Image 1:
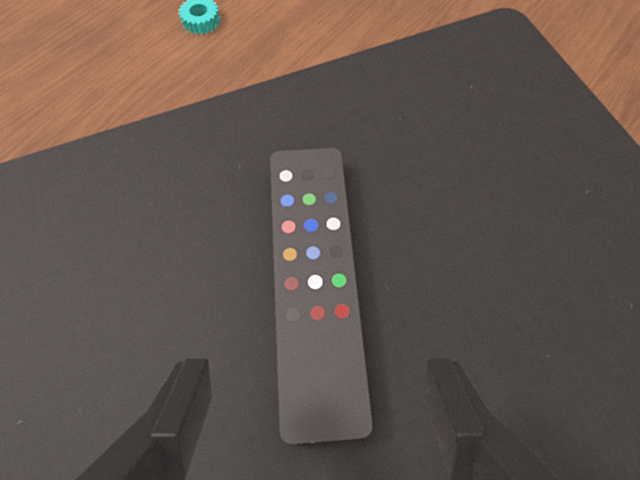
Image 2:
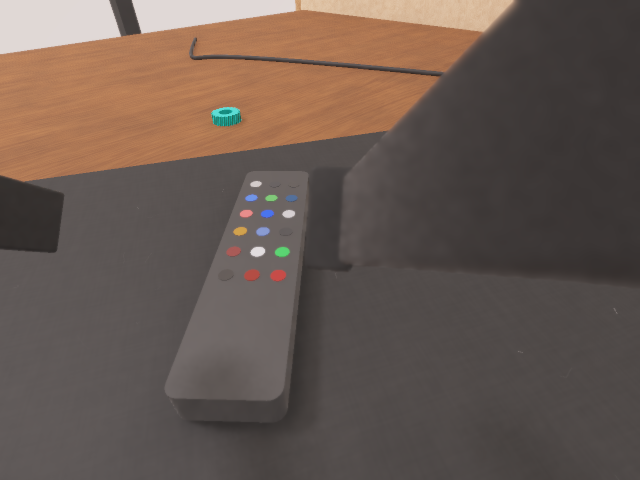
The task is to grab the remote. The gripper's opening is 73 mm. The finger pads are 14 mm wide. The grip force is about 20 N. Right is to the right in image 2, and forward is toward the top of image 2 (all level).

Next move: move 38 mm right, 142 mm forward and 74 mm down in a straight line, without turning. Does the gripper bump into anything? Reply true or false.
true
